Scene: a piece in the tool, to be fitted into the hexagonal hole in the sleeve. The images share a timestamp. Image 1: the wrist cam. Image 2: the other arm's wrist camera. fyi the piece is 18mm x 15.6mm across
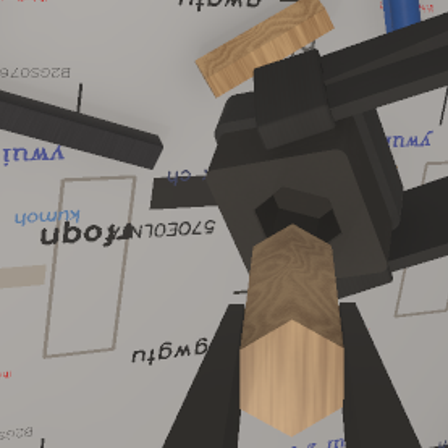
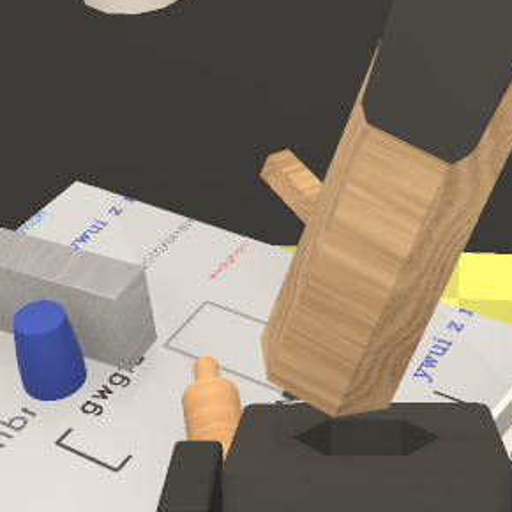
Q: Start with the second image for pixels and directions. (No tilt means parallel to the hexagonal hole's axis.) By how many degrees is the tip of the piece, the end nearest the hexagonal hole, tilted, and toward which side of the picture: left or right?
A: 22° to the left
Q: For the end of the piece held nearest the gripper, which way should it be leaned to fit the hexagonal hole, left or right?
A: left
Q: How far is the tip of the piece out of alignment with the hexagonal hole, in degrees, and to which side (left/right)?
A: 22 degrees, left
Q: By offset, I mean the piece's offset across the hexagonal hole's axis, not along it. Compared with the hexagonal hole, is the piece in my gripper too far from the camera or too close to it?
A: It's too far from the camera.
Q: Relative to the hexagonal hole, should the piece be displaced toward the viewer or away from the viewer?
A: Toward the viewer
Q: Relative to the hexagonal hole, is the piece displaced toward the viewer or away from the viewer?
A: Away from the viewer
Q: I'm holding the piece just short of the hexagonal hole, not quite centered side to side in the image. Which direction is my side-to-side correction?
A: Rightward.
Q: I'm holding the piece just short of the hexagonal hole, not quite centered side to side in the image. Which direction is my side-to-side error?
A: Leftward.
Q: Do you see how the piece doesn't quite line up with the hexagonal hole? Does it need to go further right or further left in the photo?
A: It needs to go further right.
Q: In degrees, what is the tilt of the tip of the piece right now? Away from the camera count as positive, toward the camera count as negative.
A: +18°
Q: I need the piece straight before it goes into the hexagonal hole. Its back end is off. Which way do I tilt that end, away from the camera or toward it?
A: Away from the camera.
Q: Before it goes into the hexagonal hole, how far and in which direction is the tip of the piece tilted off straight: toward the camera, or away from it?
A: 18° away from the camera
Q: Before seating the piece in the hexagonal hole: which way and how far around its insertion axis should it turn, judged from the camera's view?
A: counterclockwise 17°
